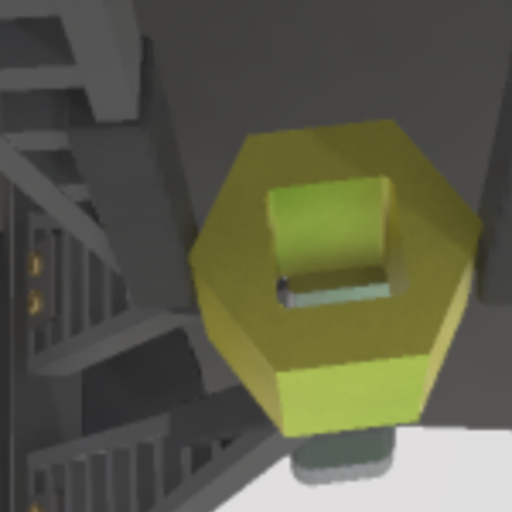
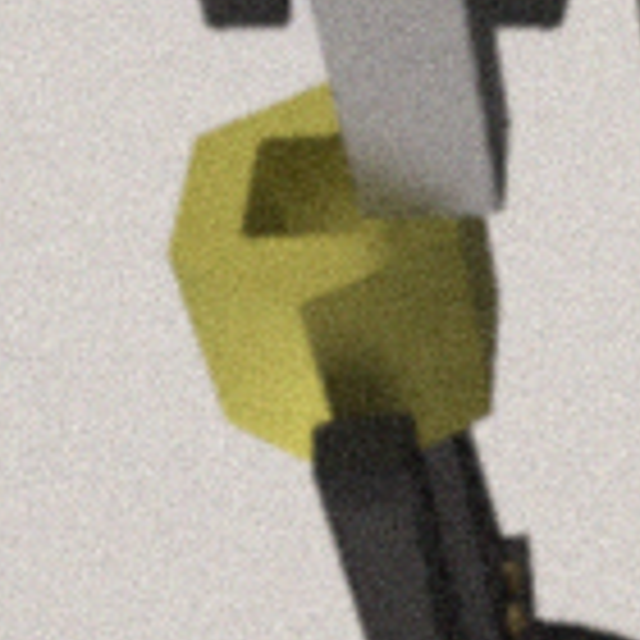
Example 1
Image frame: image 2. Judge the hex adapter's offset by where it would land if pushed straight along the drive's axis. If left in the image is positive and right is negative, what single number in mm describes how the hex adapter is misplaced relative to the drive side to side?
+11 mm
